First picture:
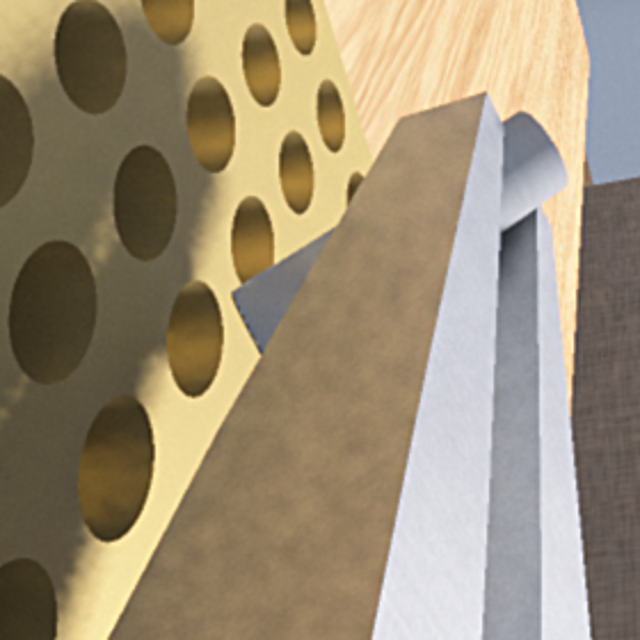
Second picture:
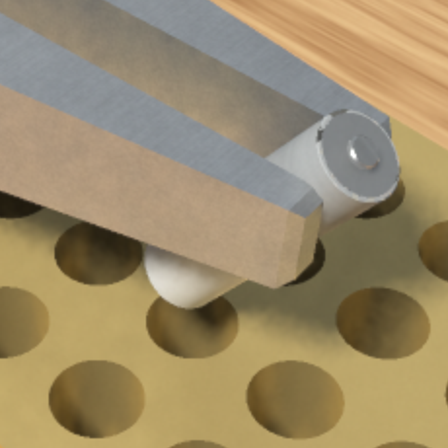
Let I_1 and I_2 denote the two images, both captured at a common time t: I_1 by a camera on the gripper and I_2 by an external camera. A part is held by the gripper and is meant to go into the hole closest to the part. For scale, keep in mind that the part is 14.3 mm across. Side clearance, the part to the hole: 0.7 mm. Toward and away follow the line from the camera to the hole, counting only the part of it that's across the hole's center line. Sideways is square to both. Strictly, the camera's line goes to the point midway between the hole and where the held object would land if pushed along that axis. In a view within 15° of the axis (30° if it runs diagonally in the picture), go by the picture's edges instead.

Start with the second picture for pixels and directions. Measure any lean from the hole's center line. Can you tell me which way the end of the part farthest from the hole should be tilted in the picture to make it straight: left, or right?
Left
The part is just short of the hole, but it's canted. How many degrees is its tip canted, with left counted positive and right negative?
+30°
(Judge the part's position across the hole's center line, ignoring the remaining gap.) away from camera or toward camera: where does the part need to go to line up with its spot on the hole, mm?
toward camera, 3 mm
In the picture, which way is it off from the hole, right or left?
left
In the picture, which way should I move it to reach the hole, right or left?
right
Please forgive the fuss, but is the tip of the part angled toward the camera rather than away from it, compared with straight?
No
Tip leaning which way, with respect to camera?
Away from the camera.
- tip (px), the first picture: (252, 338)
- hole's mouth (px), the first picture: (196, 337)
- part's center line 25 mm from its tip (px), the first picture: (409, 236)
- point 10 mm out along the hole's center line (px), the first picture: (262, 326)
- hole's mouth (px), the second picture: (192, 322)
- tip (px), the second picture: (181, 267)
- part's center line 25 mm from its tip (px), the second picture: (263, 215)
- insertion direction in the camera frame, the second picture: [0.03, 0.75, 0.66]
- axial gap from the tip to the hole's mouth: 10 mm
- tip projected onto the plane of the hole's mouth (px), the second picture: (180, 308)
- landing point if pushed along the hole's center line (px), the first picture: (184, 350)
